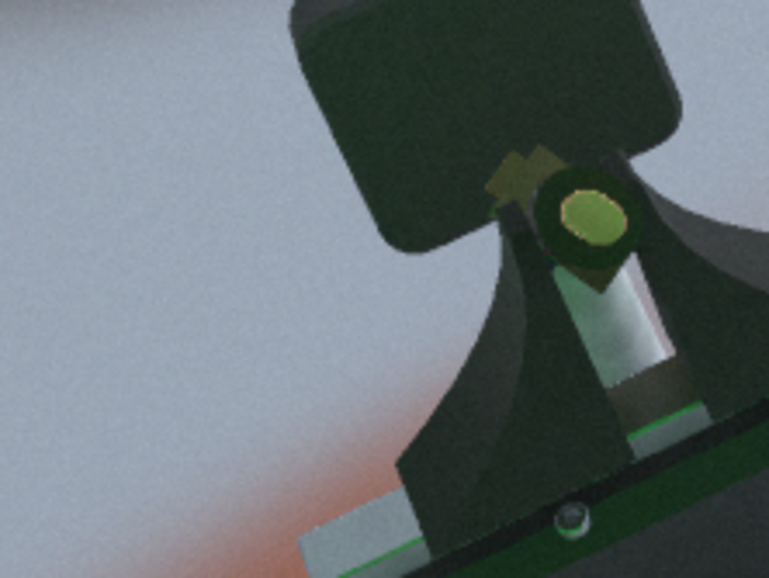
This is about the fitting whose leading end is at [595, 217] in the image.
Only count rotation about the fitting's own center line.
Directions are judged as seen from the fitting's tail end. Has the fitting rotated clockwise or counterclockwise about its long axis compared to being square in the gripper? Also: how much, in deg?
29° clockwise
